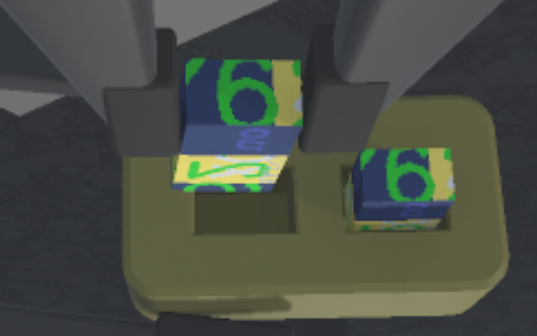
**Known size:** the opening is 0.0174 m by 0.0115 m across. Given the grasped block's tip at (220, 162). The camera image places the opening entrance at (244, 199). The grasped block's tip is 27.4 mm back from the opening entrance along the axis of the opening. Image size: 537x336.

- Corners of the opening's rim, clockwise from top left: (193, 169), (292, 167), (296, 230), (194, 233)
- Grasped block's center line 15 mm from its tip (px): (232, 127)
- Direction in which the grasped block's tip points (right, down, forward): [-0.09, 0.34, 0.94]
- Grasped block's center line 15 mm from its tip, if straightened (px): (222, 127)

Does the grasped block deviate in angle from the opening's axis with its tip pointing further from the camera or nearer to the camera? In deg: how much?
0.7° nearer

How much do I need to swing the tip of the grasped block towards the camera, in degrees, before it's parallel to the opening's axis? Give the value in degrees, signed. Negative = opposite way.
-0.7

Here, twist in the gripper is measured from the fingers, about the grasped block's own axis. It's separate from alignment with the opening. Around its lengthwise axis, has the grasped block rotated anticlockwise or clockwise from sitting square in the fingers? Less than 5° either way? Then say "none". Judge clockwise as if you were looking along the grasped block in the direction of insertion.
none

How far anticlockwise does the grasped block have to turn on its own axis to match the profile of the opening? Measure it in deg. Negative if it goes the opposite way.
0.0

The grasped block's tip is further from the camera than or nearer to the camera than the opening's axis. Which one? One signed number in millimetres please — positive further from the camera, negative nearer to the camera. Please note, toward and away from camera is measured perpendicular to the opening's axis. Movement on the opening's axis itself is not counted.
-2.7

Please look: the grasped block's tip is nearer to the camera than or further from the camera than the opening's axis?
Nearer

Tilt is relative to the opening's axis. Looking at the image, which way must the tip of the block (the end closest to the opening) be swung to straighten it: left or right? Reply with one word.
right

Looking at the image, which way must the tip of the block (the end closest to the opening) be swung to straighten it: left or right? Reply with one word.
right

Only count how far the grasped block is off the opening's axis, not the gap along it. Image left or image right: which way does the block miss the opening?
Image left

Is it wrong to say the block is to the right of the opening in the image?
Yes
